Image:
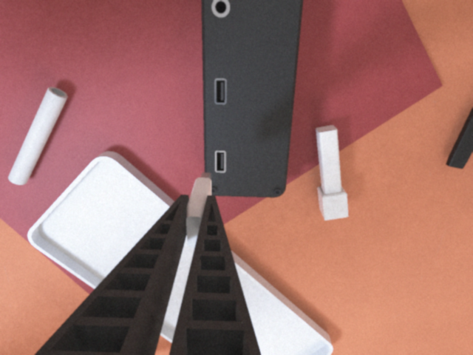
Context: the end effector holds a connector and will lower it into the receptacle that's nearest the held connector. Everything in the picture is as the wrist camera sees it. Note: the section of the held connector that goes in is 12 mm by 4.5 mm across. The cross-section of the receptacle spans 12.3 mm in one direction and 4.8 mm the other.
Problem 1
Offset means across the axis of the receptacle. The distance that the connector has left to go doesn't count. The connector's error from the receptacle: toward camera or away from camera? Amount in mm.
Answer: Toward camera, 1.4 mm.
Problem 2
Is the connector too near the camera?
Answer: Yes
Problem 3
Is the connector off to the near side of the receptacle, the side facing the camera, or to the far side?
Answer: near
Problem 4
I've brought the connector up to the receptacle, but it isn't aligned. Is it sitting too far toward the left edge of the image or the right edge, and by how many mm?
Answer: The left edge, 5.0 mm
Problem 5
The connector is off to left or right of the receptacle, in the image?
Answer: Left
